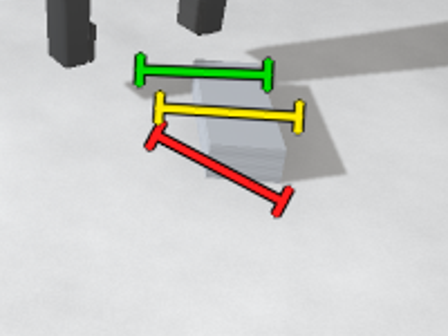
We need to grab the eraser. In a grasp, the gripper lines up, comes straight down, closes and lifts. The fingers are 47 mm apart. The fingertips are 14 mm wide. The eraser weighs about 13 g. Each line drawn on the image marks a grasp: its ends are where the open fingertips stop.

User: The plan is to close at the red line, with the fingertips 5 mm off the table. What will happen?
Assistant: It slips out as the fingers close.
